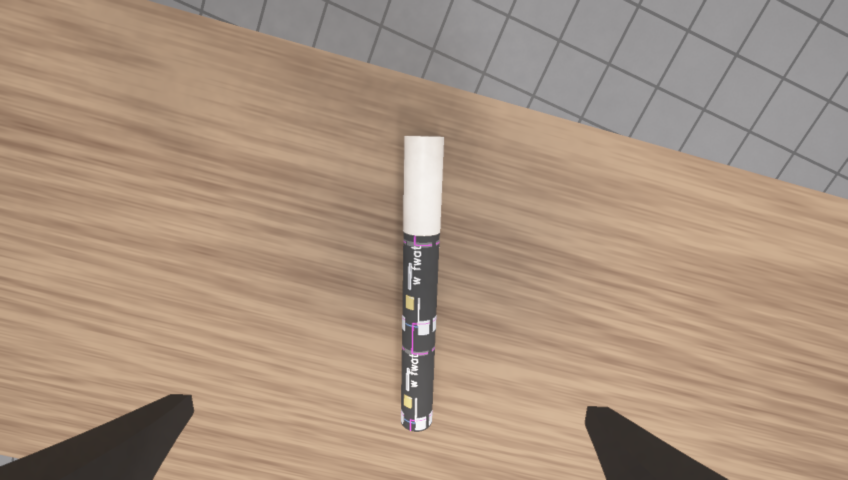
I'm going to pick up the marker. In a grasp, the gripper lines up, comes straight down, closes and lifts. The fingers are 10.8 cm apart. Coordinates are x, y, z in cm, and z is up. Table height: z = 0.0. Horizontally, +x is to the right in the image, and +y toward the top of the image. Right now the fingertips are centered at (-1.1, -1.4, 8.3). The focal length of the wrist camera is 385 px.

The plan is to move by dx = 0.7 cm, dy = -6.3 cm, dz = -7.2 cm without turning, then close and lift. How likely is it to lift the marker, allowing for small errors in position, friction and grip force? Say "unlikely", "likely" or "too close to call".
too close to call

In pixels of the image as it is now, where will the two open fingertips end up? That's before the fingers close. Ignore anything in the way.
(312, 411) and (528, 417)

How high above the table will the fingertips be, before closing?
1.1 cm

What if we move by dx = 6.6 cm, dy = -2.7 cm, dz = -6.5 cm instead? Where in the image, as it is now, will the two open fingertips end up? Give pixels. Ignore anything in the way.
(430, 356) and (668, 363)

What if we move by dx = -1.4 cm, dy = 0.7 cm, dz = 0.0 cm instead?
(137, 379) and (537, 390)

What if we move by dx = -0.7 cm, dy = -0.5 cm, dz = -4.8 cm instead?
(247, 332) and (518, 339)
